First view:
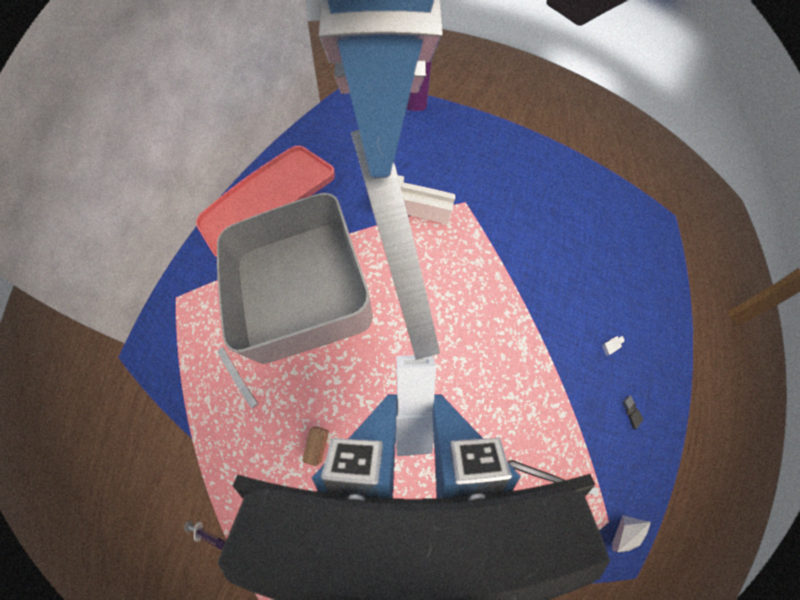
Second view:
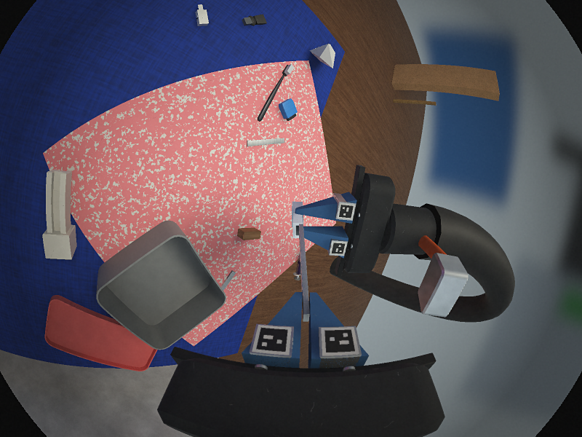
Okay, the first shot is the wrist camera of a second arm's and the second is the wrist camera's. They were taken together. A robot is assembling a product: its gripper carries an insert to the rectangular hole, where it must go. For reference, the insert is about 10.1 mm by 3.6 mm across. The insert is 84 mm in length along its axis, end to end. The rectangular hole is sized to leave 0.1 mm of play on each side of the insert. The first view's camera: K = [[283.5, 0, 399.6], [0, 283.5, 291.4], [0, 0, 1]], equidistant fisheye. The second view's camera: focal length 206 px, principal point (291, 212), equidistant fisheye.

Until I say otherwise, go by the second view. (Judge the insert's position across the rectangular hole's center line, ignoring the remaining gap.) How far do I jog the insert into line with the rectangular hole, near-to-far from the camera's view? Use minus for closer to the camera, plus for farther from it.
+4 mm
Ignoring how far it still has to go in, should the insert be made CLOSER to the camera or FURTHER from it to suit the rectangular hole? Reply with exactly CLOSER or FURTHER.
FURTHER
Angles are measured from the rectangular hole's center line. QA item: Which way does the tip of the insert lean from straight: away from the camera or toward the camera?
The tip leans 13.8° toward the camera.
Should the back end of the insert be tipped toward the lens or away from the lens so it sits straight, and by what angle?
Toward the lens, 13.8°
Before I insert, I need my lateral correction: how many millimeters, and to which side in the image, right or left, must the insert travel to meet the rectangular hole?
3 mm, left
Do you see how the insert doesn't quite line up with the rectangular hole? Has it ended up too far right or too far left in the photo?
It's ended up too far right.
